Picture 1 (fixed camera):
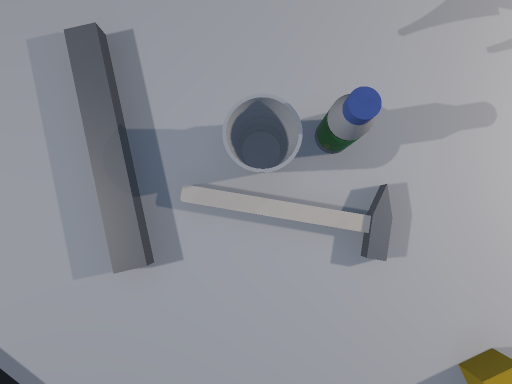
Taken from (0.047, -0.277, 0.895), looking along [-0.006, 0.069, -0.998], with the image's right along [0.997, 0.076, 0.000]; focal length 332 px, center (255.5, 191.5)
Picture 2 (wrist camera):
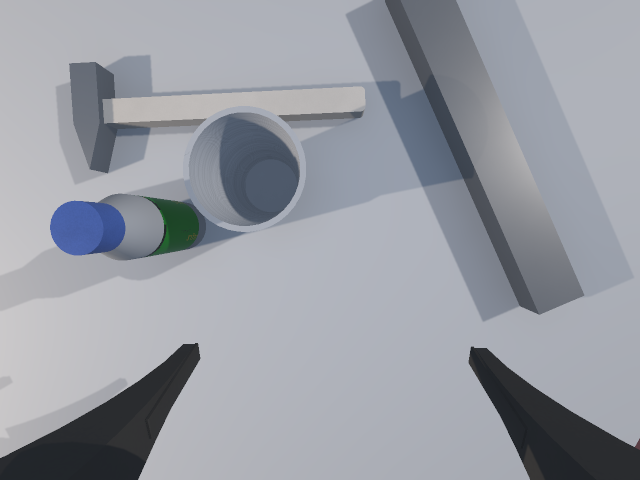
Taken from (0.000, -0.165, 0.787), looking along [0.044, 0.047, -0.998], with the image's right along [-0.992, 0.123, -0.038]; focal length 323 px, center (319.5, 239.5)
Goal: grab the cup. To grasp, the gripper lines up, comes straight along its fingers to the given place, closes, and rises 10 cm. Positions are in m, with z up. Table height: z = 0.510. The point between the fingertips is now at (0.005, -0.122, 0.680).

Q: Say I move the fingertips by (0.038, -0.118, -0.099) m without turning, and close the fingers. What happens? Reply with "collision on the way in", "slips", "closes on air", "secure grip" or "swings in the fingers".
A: slips
